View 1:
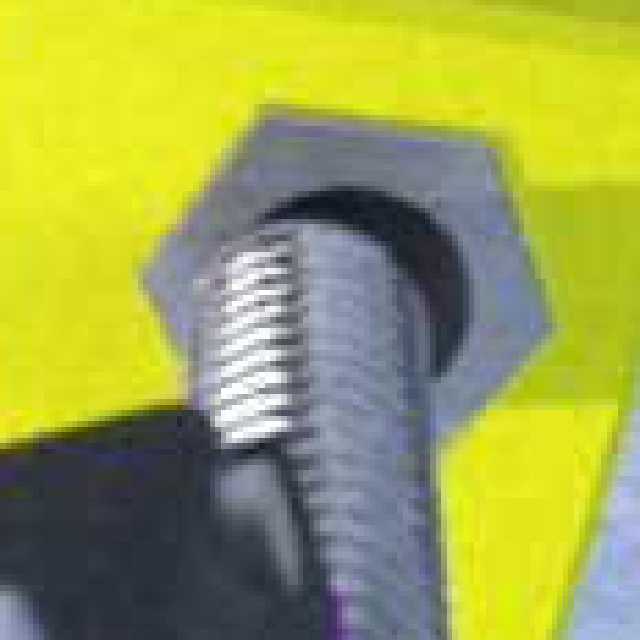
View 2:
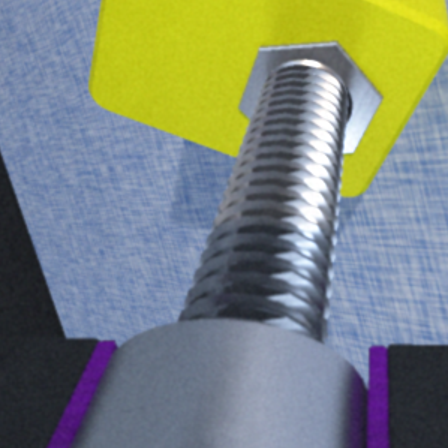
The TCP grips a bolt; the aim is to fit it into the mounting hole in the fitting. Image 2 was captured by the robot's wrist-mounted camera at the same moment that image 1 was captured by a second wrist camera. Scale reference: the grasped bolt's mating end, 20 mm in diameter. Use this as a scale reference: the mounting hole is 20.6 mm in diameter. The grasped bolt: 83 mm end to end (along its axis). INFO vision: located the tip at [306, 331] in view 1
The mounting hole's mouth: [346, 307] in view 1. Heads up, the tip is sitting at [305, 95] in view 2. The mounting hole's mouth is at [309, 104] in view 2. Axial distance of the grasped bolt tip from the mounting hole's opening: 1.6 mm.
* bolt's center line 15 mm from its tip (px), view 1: [305, 428]
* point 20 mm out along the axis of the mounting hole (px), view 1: [346, 448]
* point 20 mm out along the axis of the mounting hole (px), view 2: [293, 158]
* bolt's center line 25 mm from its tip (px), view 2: [289, 168]
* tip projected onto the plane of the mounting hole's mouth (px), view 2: [306, 91]
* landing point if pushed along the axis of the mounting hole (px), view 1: [306, 320]

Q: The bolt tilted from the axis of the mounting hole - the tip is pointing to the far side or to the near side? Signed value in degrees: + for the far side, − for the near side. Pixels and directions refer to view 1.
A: 3

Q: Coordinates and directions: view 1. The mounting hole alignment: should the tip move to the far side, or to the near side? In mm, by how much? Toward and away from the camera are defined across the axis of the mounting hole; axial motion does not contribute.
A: 1.2 mm to the near side
